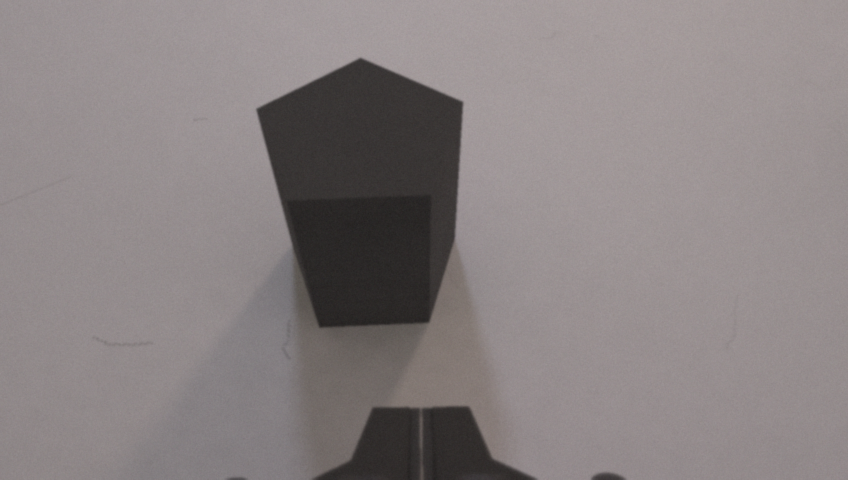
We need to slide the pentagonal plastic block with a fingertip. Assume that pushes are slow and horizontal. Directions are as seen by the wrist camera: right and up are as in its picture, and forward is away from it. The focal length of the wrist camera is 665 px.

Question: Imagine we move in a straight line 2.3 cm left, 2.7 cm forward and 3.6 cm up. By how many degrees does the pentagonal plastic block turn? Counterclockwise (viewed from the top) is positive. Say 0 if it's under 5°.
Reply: -16

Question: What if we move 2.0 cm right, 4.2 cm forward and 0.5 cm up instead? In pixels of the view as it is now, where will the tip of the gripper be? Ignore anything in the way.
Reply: [512, 368]

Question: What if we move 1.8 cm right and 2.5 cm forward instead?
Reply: [513, 408]
